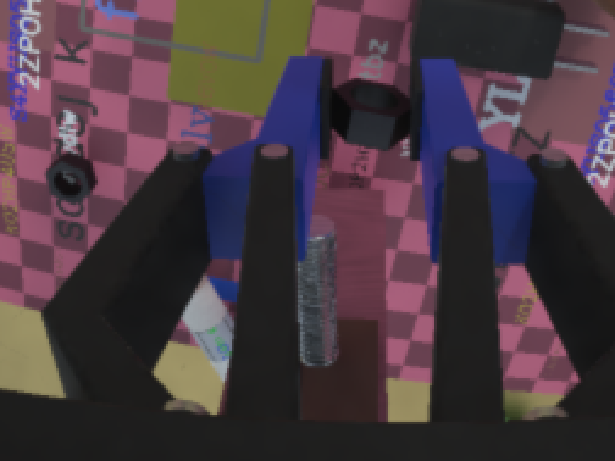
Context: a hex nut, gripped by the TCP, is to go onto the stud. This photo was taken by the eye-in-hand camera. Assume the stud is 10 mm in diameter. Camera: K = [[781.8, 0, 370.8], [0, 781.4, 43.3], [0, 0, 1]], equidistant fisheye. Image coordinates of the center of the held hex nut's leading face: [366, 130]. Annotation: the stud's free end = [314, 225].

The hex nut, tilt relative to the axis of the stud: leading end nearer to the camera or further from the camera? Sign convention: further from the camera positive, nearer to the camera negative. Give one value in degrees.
+2

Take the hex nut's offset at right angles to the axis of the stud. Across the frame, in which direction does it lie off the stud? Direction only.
right

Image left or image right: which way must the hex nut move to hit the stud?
Image left

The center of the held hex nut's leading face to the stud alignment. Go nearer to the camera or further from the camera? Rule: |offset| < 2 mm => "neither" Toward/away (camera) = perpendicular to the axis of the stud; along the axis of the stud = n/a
Nearer

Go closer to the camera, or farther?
Closer.
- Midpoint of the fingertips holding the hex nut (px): [371, 92]
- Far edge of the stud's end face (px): [314, 213]
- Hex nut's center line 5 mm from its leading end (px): [371, 110]
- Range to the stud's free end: 17.5 cm
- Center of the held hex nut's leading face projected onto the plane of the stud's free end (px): [365, 202]
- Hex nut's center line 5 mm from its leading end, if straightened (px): [367, 110]
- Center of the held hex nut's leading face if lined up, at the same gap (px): [312, 151]
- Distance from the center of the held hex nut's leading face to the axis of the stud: 15 mm
